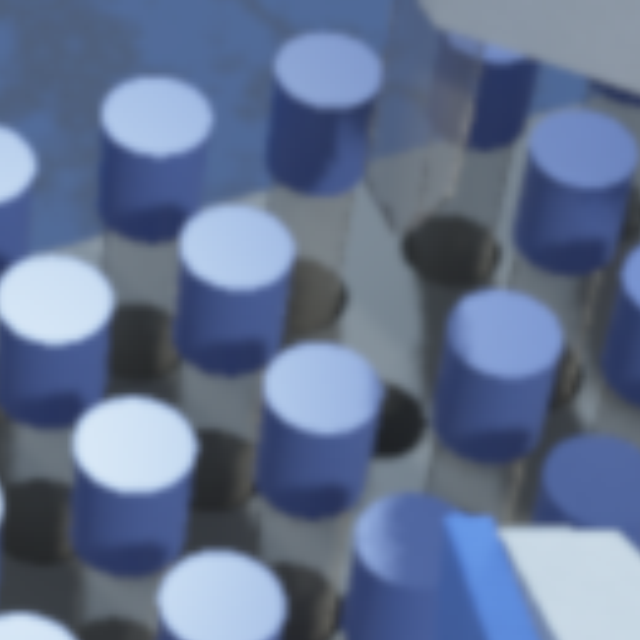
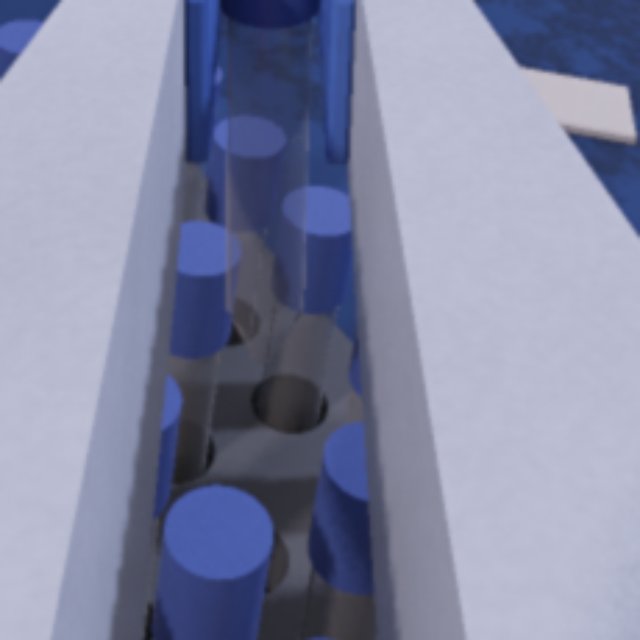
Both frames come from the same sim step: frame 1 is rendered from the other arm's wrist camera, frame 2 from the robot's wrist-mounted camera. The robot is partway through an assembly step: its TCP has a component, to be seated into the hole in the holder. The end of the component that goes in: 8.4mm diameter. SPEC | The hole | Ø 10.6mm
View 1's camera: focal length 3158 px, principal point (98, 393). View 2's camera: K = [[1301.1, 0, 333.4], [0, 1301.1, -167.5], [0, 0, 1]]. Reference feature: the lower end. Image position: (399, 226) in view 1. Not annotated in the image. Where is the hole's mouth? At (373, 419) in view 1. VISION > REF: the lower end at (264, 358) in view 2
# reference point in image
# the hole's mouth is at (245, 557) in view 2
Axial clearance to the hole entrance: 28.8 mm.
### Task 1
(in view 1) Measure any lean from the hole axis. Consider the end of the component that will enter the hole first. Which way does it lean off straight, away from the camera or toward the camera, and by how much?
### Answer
Away from the camera, 6°
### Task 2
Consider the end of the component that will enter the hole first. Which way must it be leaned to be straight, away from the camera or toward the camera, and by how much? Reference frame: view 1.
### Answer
Toward the camera, 6°
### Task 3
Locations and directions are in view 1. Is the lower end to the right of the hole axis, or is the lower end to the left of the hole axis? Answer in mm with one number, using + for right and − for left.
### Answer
-0.8
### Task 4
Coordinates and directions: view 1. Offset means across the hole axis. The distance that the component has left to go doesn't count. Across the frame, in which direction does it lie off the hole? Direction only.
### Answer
left
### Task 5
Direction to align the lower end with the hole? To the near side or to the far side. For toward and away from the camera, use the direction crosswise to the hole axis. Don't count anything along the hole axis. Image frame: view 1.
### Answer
far side
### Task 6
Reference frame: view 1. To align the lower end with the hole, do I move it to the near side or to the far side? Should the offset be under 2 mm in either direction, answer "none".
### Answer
none
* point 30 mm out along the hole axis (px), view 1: (411, 209)
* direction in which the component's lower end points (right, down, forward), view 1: [-0.04, 0.56, 0.83]
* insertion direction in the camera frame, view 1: [-0.05, 0.65, 0.76]
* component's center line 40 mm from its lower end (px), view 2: (269, 43)
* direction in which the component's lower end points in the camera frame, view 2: [-0.03, 0.93, 0.36]
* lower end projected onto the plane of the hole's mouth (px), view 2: (234, 550)
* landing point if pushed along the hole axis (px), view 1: (364, 427)
